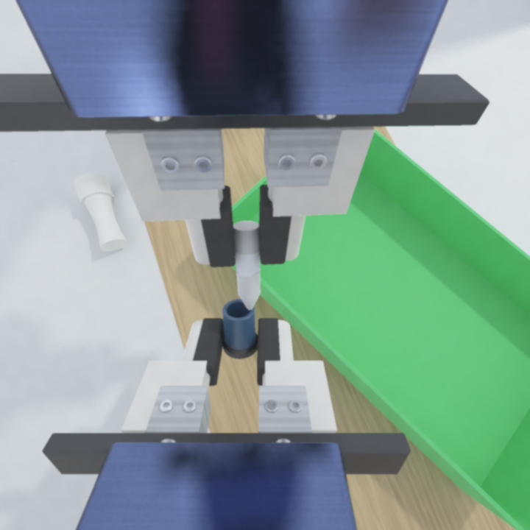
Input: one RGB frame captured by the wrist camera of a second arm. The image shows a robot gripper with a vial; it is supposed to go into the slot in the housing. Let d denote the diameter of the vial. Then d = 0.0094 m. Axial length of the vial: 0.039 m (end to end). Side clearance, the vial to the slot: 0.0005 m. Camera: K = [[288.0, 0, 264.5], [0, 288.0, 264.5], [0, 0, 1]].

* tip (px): [250, 308]
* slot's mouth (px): [238, 308]
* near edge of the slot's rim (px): [238, 316]
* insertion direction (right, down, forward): [0.00, 0.84, 0.55]
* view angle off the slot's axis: 48°
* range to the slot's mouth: 12.8 cm
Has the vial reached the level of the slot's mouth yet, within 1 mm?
yes
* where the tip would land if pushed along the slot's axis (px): [250, 308]
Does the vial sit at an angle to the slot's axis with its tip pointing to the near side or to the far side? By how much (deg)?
near side, 2°
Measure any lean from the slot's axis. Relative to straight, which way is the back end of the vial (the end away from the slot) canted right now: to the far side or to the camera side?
Far side
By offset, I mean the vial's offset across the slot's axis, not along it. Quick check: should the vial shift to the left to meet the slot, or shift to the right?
It should shift to the left.
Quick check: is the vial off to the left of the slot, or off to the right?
It's off to the right.
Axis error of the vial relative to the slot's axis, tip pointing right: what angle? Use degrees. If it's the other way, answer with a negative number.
0
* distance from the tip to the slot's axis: 0.5 cm
